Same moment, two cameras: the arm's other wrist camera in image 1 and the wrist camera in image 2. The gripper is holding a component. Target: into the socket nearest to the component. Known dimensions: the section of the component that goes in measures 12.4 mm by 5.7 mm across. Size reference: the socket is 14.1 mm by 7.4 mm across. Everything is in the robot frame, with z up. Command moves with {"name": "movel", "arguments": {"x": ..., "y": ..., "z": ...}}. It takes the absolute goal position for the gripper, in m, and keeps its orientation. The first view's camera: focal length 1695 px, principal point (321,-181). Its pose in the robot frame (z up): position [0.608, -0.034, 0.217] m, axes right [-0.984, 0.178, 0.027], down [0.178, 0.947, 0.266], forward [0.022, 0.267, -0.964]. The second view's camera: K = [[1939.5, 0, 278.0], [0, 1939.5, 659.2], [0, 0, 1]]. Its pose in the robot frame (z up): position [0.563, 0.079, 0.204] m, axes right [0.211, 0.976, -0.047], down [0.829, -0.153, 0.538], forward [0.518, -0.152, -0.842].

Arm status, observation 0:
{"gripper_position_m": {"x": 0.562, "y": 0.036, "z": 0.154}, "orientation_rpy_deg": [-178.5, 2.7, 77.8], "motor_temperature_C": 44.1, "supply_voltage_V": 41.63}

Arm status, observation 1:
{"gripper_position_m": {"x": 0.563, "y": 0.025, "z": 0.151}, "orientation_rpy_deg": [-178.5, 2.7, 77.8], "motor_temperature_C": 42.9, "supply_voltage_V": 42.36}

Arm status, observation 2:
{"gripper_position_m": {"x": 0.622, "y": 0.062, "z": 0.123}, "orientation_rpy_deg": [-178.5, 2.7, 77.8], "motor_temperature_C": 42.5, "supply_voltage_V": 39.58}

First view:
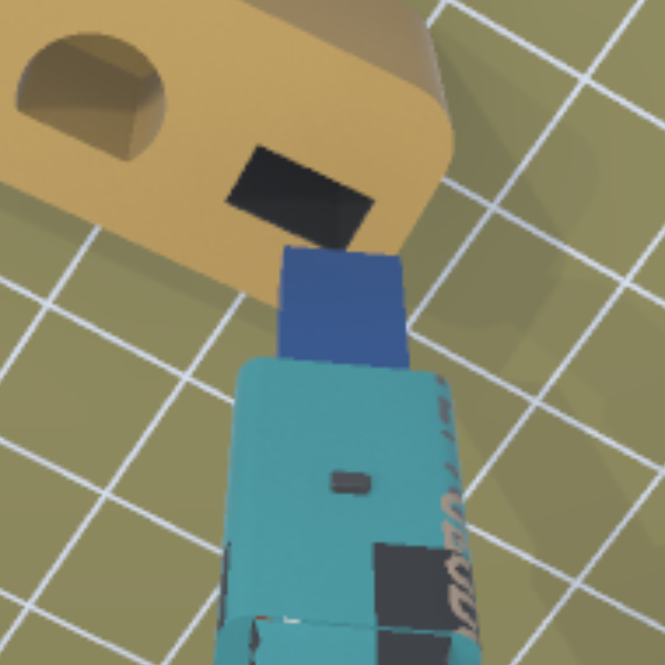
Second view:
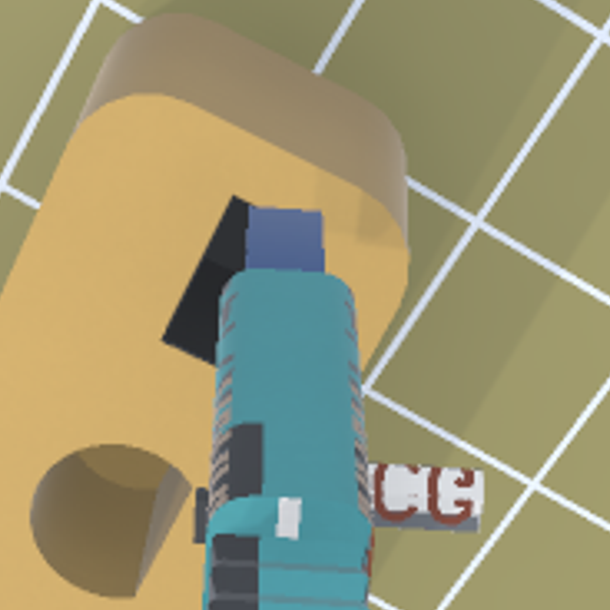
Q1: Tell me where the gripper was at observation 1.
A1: {"x": 0.563, "y": 0.025, "z": 0.151}
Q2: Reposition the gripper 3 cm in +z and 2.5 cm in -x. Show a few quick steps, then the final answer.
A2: Now at {"x": 0.622, "y": 0.062, "z": 0.123}
Move by {"x": -0.025, "y": 0.000, "z": 0.030}
x: 0.622 - 0.025 = 0.597
y: 0.062 + 0.000 = 0.062
z: 0.123 + 0.030 = 0.153
Final answer: {"name": "movel", "arguments": {"x": 0.597, "y": 0.062, "z": 0.153}}
